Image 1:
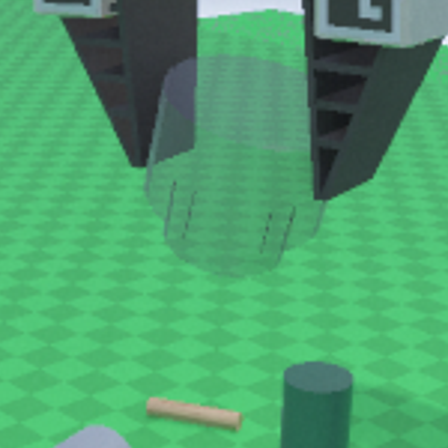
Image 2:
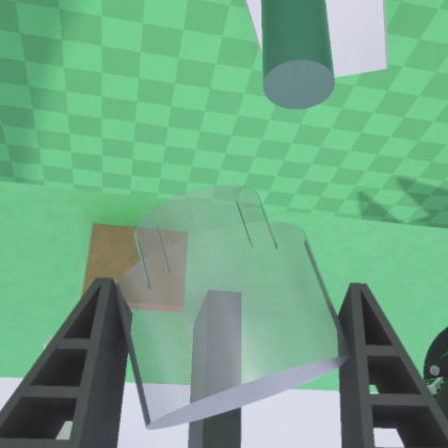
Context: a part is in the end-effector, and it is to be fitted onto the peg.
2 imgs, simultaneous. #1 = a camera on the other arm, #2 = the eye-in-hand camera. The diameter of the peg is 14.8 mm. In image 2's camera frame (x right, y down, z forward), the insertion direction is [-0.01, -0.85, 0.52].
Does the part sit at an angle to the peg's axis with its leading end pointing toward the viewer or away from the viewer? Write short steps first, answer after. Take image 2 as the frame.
If it were straight, the part would be seen about 61° from end-on
It's seen about 67° from end-on
Its back end leans 67 - 61 = 6° away from the viewer, so its leading end points toward the viewer
Final answer: toward
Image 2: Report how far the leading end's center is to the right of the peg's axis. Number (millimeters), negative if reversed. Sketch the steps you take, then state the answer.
Leading end at (198, 217), peg at (298, 85)
Gap along the axis ≈ 27.3 mm
Pushed straight on, it lands at (203, 107)
Its miss has a component of 95.1 px to the left
Scale that way ≈ 4.73 px/mm
Offset = 95.1 / 4.73 = 20.1 mm
Final answer: -20.1
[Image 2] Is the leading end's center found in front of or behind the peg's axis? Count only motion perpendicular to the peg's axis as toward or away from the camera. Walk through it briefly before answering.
Image 2: leading end at (198, 217), peg at (298, 85)
Image 1: leading end at (223, 241), peg at (318, 376)
Let g be the gap along the axis, d the offset away from image 2's camera, and s the offset to the right in image 2
s ≈ -20.1 mm
In image 2 it looks 23.0 mm out along the axis: 0.74 g + 0.67 d + 0.08 s = 23.0
In image 1 it looks 26.4 mm out along the axis: 0.9 g - 0.37 d - 0.21 s = 26.4
Solving: g = 27.3 mm, d = 6.5 mm
Final answer: behind
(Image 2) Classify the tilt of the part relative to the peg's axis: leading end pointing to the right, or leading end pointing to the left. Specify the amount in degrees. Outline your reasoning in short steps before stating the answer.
Leading end at (198, 217)
30 mm back along its center line: (245, 372)
If it were straight, that would be at (190, 378)
The difference has a component of 53.8 px to the right
At about 6.02 px/mm, that's 53.8 / 6.02 = 8.9 mm
Its back end leans asin(8.9 / 30) = 17° that way, so its leading end points to the left
Final answer: left, 17°
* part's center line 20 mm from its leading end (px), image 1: (243, 159)
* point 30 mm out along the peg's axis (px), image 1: (326, 240)
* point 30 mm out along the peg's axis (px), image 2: (307, 212)
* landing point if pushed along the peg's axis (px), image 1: (221, 362)
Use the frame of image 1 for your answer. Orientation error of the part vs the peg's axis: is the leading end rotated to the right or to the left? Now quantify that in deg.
left, 11°
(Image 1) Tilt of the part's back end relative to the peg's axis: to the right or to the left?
right
